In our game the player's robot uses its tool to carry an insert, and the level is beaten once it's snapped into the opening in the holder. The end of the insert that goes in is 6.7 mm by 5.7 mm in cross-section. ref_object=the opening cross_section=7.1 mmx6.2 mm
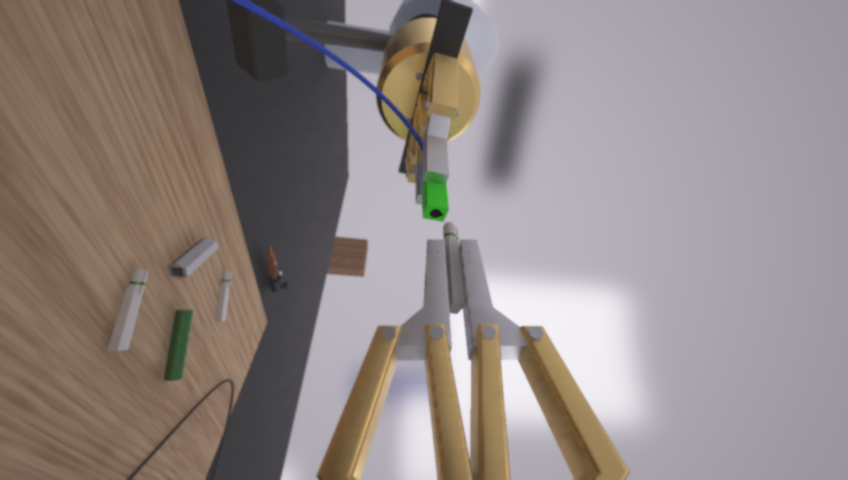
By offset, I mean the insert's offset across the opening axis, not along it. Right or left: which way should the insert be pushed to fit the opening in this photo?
It should be pushed to the left.
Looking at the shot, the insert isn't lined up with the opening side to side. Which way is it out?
Right
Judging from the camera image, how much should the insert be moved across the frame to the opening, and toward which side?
6.0 mm toward the left
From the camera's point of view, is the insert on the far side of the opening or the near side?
The near side
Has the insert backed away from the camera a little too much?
No
